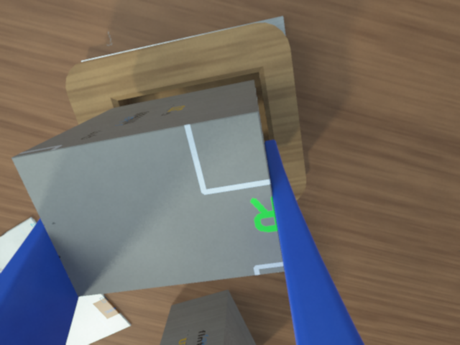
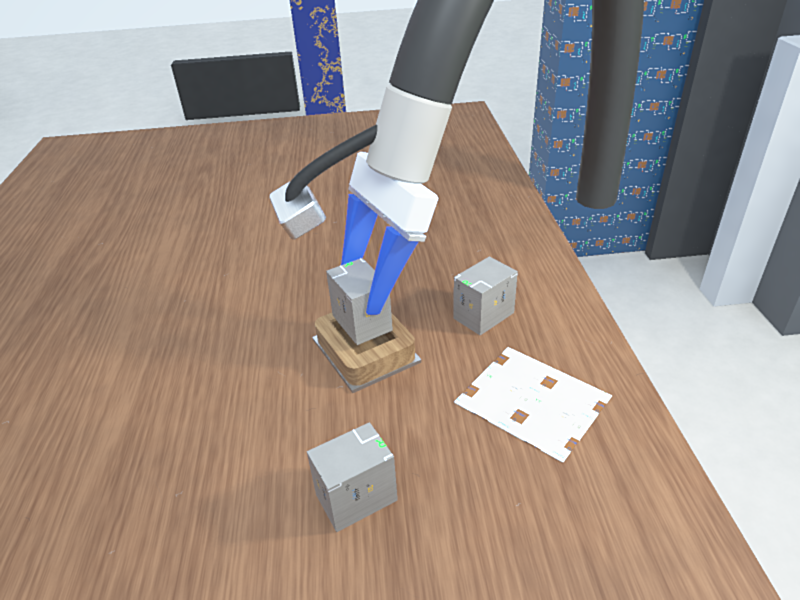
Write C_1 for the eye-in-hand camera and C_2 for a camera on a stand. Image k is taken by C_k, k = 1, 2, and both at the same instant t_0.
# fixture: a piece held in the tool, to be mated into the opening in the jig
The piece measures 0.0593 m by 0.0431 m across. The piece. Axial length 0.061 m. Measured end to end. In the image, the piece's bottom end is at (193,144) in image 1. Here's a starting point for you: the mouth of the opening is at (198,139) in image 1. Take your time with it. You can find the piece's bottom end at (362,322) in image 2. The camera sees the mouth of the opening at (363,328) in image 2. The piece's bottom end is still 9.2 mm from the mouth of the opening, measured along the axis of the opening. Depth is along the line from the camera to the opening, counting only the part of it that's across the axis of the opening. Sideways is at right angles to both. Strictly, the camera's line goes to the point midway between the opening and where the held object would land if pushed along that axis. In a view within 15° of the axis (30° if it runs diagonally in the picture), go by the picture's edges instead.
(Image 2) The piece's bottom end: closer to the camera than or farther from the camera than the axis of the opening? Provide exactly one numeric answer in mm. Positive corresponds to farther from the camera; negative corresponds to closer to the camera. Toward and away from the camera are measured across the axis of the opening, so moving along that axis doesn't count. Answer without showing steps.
-0.7
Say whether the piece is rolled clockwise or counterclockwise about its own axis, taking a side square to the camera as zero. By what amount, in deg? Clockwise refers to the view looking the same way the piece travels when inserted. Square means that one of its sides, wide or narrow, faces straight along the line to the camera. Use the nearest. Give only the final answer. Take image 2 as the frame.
Counterclockwise, 24 degrees
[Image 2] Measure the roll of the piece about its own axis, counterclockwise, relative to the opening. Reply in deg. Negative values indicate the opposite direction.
0
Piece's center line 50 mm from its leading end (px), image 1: (165,197)
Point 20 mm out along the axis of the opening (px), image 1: (191,154)
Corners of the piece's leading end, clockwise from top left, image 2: (332,315), (366,302), (392,330), (357,345)
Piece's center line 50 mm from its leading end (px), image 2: (357,286)
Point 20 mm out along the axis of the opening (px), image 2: (361,314)
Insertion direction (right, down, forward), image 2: [0.05, 0.79, 0.61]
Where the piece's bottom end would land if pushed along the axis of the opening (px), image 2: (362,329)
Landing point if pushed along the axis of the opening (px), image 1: (197,138)
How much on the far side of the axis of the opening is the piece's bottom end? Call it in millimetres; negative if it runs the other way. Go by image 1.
-0.2
